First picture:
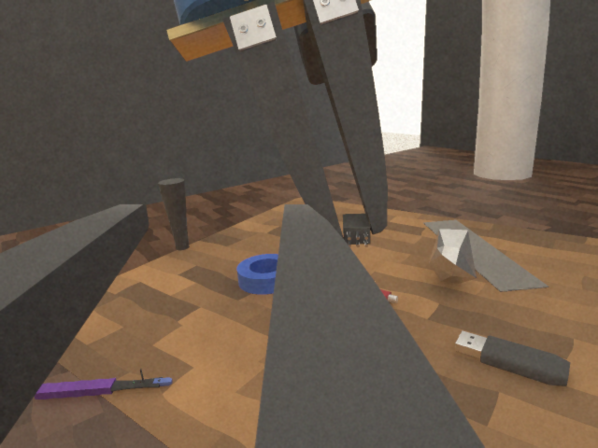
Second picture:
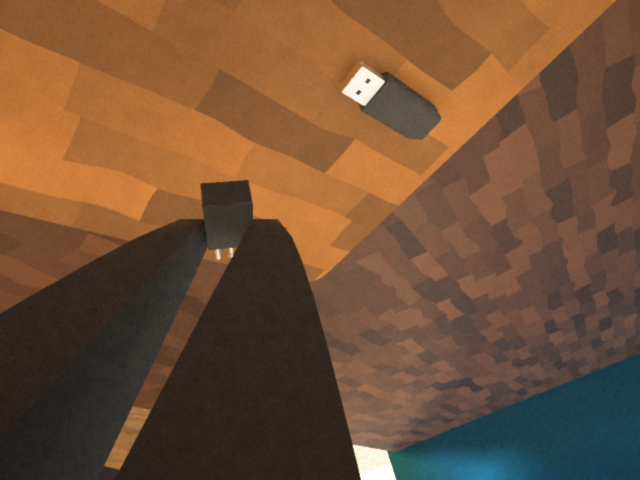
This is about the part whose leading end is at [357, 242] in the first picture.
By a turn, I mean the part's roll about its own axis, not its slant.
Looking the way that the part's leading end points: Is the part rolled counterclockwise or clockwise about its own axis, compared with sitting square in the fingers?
counterclockwise

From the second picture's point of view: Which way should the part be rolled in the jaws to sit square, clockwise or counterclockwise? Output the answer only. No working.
clockwise
